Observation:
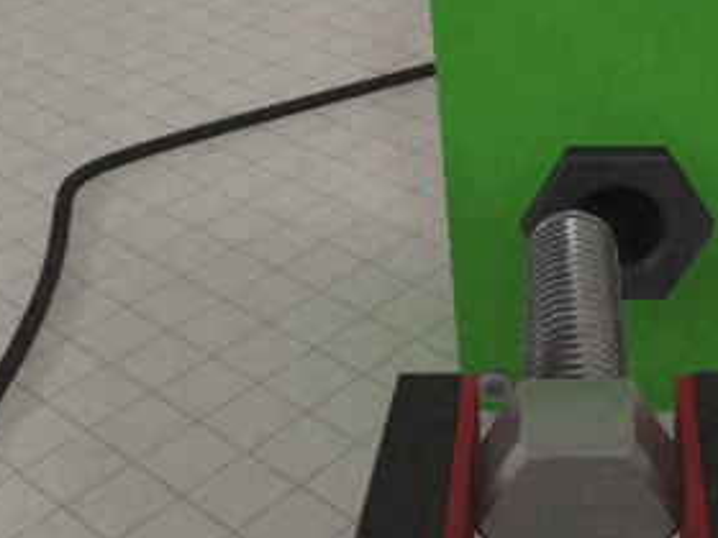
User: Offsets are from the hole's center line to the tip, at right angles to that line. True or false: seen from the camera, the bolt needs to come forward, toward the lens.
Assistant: False
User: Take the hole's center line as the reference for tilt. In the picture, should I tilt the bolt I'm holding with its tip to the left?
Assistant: No
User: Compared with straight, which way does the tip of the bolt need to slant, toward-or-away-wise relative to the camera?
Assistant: Toward the camera
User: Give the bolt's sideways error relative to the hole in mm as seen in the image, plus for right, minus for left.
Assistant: -6 mm
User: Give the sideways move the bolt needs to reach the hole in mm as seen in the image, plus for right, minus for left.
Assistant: +6 mm
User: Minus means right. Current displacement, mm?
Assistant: 6 mm
